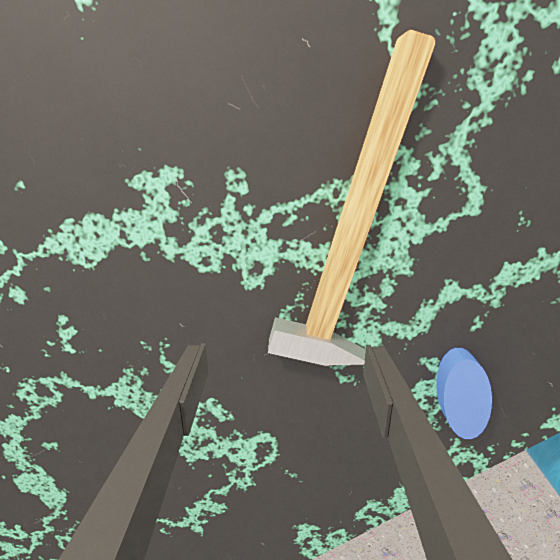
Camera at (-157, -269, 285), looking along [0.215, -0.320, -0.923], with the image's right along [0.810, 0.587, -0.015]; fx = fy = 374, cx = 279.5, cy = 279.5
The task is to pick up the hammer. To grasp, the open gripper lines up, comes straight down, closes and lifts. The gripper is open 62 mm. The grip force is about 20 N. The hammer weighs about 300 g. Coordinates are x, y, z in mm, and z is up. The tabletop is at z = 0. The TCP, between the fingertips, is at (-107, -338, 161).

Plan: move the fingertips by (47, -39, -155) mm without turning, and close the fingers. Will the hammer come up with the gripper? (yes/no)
yes

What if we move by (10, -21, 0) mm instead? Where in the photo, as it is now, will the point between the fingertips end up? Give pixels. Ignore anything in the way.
(274, 405)

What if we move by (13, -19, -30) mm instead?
(284, 362)

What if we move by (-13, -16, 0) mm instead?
(236, 369)

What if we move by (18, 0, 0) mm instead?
(322, 381)
